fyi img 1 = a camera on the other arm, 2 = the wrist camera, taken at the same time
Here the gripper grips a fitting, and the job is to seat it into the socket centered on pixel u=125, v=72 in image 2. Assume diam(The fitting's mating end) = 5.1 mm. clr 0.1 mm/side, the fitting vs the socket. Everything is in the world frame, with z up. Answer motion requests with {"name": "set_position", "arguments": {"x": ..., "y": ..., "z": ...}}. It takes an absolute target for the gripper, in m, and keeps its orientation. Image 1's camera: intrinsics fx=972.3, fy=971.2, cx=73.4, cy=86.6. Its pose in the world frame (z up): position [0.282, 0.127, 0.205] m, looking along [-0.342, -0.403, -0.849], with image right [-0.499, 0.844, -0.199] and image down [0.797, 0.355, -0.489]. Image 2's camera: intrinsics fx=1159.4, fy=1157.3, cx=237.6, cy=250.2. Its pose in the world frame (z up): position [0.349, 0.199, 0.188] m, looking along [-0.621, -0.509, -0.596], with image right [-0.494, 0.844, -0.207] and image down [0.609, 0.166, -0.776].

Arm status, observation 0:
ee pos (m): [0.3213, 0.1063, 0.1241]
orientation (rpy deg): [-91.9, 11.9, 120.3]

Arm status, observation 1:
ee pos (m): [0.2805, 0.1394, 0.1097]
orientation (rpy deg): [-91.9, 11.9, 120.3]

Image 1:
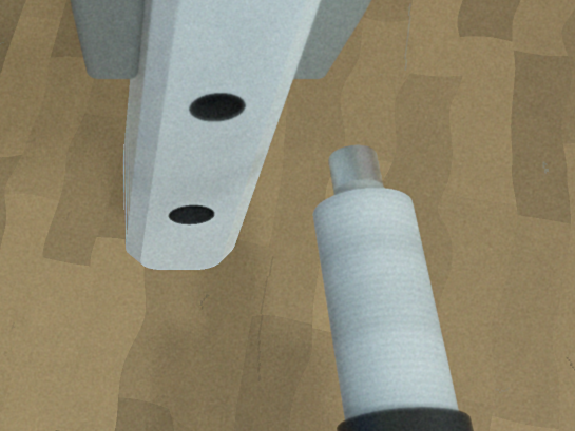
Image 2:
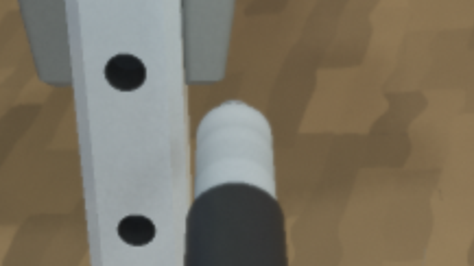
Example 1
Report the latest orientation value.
[-91.9, 11.9, 120.3]
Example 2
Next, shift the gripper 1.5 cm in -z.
{"name": "set_position", "arguments": {"x": 0.2805, "y": 0.1394, "z": 0.0947}}
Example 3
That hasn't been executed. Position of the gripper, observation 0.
[0.3213, 0.1063, 0.1241]
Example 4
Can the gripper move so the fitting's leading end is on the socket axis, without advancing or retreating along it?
{"name": "set_position", "arguments": {"x": 0.2872, "y": 0.1275, "z": 0.1179}}
